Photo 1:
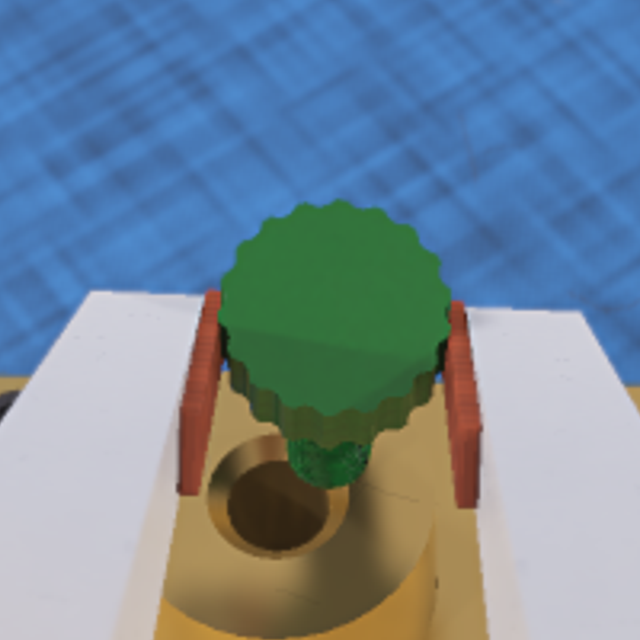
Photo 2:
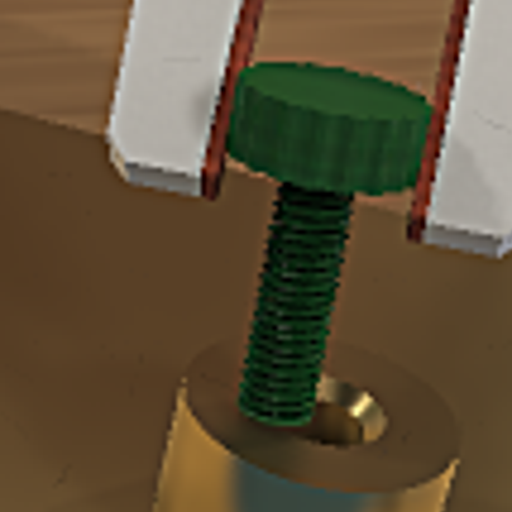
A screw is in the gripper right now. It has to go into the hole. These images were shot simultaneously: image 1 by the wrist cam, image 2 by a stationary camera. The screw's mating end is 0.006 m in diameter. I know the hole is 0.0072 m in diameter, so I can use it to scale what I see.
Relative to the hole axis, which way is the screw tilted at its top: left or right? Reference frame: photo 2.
left

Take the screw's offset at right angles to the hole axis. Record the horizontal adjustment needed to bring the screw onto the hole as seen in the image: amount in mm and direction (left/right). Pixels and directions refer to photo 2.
3.5 mm right

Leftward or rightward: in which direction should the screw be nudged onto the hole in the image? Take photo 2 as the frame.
Rightward

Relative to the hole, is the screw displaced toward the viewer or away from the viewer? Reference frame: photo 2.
Toward the viewer

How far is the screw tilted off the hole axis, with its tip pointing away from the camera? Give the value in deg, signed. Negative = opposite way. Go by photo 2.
-10.4

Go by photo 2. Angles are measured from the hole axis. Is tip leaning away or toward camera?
toward

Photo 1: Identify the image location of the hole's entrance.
x=277, y=495

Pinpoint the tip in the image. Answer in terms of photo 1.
x=329, y=450

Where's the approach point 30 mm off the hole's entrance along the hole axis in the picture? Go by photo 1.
x=249, y=244

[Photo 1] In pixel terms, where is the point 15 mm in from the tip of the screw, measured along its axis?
x=332, y=368

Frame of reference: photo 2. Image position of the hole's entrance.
x=322, y=409

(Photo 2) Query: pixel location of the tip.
x=274, y=411

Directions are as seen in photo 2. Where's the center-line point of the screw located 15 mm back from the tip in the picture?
x=309, y=224

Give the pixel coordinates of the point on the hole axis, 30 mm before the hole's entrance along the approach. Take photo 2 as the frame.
x=415, y=59

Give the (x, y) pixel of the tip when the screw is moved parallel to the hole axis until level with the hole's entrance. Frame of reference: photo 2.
x=272, y=419

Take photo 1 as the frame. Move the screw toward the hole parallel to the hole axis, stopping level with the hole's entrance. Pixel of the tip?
x=329, y=455
